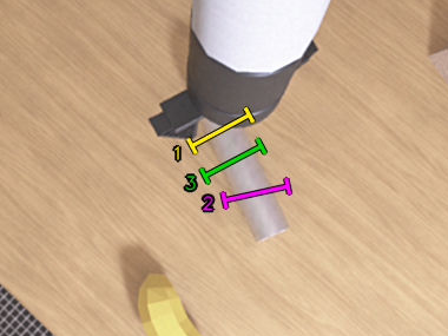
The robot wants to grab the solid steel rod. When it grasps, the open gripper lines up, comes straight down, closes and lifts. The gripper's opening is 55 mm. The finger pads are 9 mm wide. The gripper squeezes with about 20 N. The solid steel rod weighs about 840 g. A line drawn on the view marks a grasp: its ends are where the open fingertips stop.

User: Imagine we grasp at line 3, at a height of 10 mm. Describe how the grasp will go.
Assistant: It's held firmly, and lifts cleanly.
